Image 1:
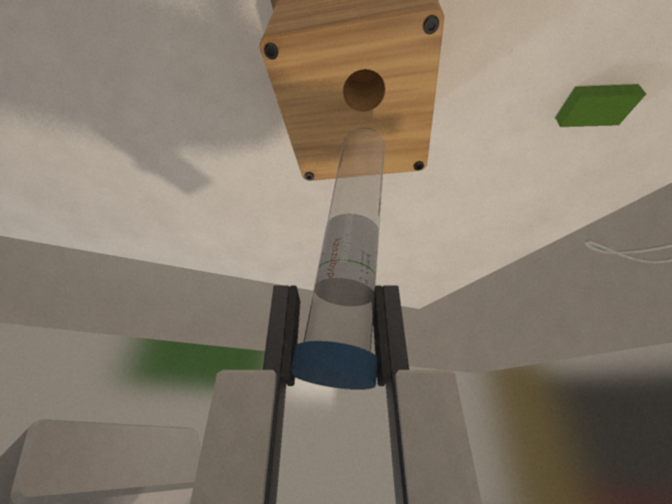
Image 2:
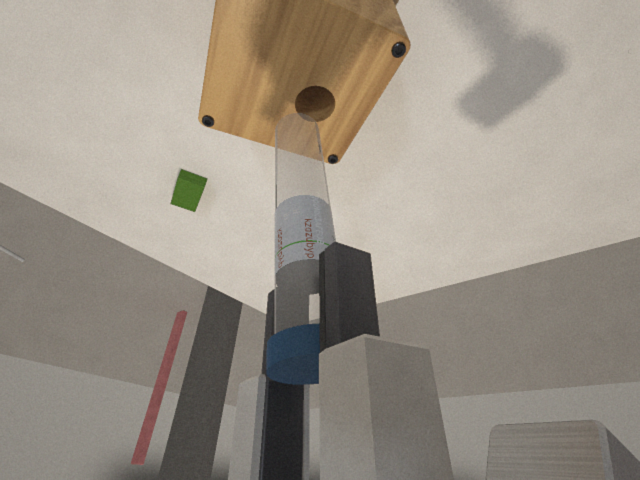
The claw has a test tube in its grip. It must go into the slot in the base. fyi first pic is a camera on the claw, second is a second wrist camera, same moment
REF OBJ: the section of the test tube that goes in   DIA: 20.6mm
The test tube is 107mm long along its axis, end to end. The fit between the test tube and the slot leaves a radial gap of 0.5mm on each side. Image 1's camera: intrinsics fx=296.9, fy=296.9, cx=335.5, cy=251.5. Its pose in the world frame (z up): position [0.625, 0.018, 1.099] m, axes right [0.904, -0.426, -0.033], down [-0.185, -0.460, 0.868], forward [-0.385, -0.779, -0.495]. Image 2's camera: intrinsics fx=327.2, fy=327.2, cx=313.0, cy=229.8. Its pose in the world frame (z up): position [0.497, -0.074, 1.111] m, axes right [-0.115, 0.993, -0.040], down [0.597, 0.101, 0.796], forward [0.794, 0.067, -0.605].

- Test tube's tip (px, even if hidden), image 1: [363, 145]
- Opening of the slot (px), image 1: [364, 91]
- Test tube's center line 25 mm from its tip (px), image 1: [359, 181]
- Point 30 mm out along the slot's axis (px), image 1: [364, 126]
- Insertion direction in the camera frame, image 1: [0.04, -0.83, 0.55]
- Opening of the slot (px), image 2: [315, 104]
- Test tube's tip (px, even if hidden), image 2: [297, 132]
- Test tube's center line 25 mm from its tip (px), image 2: [299, 166]
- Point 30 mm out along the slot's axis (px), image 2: [316, 141]
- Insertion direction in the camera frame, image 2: [-0.02, -0.81, 0.58]
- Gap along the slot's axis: 29.1 mm
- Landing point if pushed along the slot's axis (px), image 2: [297, 96]
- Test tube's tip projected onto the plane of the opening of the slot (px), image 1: [363, 111]
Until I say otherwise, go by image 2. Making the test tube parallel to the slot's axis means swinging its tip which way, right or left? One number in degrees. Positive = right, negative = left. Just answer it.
3
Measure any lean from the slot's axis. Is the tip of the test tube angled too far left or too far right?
Too far left
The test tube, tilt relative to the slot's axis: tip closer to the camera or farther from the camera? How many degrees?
4° farther
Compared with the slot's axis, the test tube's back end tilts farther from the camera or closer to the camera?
Closer
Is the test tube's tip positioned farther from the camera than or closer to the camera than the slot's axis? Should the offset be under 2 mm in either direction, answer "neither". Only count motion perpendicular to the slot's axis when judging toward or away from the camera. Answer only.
Closer
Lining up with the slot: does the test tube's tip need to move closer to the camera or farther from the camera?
Farther
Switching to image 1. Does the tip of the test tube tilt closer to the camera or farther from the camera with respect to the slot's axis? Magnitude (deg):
1° farther
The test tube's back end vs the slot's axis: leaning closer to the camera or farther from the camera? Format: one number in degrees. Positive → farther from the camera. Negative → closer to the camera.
-1
